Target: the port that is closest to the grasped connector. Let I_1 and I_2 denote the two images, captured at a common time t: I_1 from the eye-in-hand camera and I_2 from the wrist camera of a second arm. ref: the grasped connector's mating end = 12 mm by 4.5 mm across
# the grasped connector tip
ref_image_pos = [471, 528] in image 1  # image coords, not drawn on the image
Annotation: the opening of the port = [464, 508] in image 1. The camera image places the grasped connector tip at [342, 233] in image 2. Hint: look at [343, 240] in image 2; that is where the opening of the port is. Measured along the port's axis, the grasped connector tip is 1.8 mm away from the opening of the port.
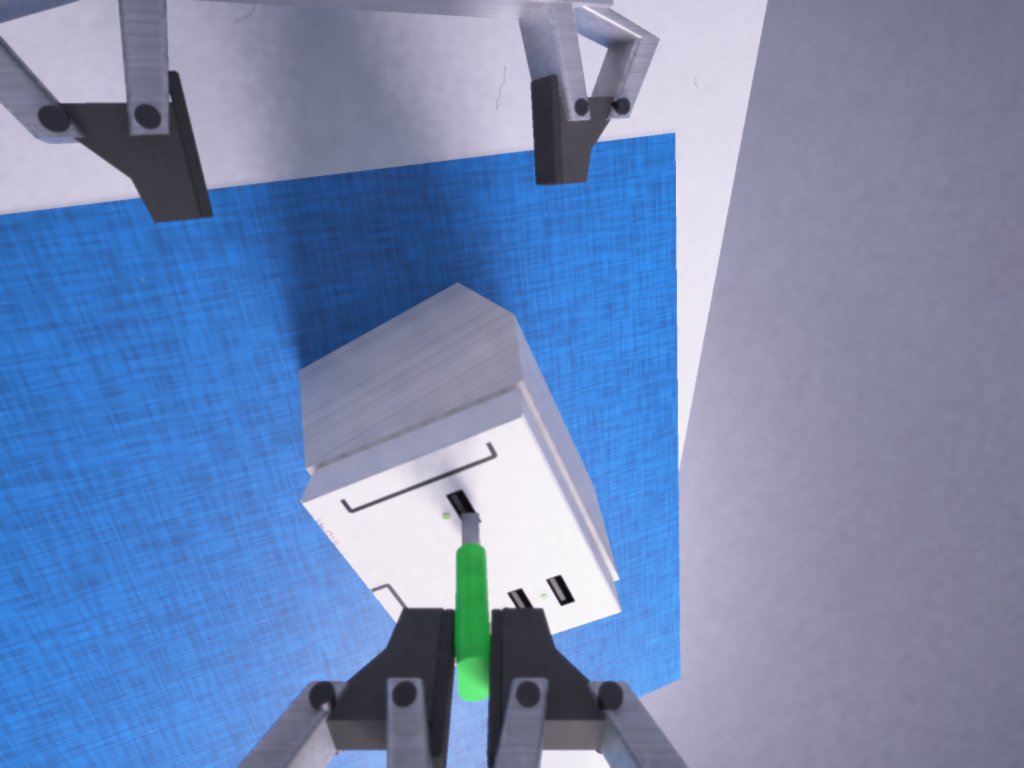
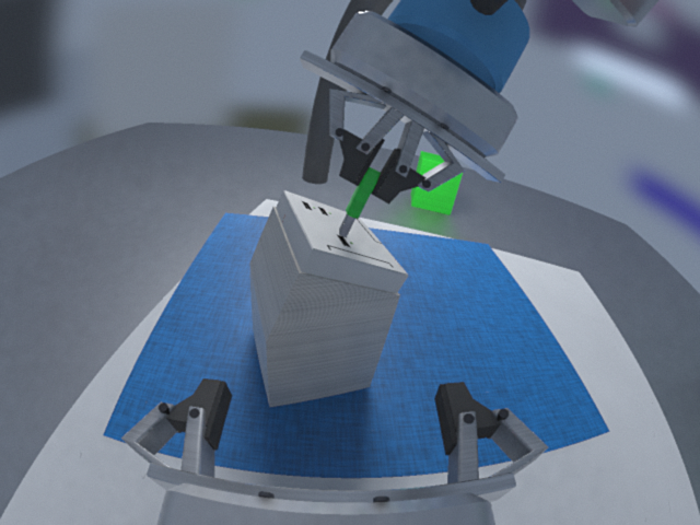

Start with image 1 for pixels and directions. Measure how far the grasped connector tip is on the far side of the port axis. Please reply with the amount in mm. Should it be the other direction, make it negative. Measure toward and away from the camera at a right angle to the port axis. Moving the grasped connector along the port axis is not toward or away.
5
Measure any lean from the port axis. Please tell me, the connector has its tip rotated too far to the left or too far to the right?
Too far to the left.
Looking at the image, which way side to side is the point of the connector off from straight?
Left
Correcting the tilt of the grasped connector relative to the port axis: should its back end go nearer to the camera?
Yes
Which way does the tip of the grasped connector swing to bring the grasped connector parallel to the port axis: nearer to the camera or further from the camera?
Further
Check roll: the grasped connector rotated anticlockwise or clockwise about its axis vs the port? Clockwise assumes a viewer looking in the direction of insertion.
Clockwise
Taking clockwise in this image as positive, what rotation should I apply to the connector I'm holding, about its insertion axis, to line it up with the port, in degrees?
-23°
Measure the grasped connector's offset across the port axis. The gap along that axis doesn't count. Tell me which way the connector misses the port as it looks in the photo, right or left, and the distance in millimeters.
Right, 2 millimeters
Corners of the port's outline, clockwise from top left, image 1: [445, 495], [462, 488], [482, 522], [465, 528]
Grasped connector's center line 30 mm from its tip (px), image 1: [473, 635]
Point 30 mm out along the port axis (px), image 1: [459, 603]
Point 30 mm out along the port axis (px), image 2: [369, 193]
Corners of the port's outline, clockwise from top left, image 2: [336, 234], [343, 236], [351, 247], [343, 245]
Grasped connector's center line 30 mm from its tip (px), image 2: [366, 185]
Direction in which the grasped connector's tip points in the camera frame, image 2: [-0.43, 0.86, 0.28]
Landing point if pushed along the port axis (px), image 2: [340, 236]
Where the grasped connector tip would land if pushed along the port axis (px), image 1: [471, 523]
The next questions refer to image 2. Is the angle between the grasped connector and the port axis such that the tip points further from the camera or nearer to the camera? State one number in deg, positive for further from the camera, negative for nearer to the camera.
-5
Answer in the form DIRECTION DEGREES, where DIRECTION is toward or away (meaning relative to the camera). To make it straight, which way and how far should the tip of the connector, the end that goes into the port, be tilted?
away 5
